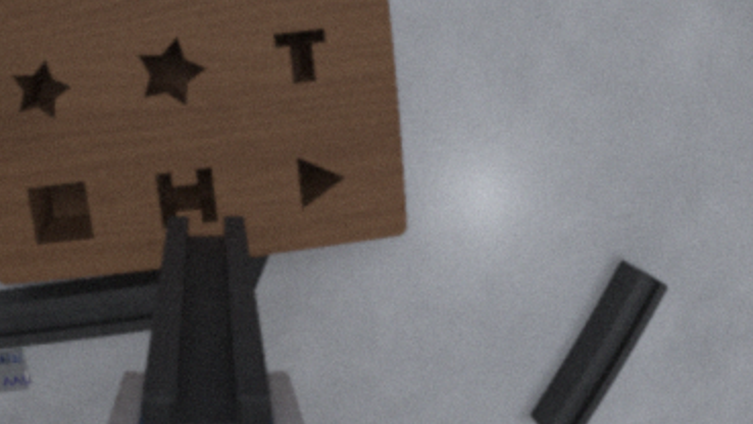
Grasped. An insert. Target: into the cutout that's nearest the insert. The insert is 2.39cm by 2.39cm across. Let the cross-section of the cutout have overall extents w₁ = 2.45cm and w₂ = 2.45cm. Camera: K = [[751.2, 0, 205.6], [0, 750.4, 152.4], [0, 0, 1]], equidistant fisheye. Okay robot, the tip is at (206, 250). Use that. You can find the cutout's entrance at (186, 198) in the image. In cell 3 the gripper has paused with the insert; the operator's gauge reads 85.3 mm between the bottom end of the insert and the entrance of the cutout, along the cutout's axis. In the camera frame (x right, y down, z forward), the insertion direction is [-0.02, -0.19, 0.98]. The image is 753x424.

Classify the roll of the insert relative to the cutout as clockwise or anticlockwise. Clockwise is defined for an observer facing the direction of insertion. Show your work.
Across its tip, its midline runs from (172, 249) to (239, 249)
Matched to the cutout, that would run from (173, 253) to (239, 246)
So it's rolled about 7° clockwise
Answer: clockwise

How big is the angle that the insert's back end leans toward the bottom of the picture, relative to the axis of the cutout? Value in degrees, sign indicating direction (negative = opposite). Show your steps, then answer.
Tip at (206, 250)
50 mm back along its center line: (206, 317)
If it were straight, that would be at (209, 309)
The difference has a component of 8.1 px toward the bottom of the picture
At about 3.51 px/mm, that's 8.1 / 3.51 = 2.3 mm
Its back end leans asin(2.3 / 50) = 3° that way, so its tip points toward the top of the picture
Answer: 3

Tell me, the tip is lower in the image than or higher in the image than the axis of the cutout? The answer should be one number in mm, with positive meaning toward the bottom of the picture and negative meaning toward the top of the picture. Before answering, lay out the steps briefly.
Tip at (206, 250), cutout at (186, 198)
Gap along the axis ≈ 85.3 mm
Pushed straight in, it lands at (202, 188)
Its miss has a component of 9.3 px toward the top of the picture
Scale that way ≈ 2.24 px/mm
Offset = 9.3 / 2.24 = 4.2 mm
Answer: -4.2
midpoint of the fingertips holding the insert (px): (206, 392)
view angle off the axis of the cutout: 14°
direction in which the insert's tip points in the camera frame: [0.00, -0.23, 0.97]
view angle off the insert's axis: 21°
